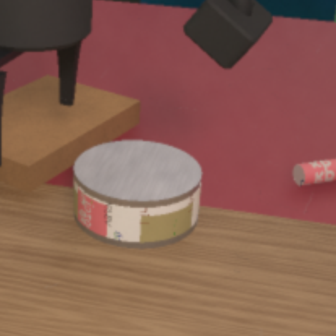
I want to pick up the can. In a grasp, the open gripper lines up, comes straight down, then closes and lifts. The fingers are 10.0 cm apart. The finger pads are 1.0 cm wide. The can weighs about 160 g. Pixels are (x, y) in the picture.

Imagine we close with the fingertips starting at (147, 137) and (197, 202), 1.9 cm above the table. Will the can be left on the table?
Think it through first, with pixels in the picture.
Way in: a finger hits the can at (199, 182).
Answer: Yes.
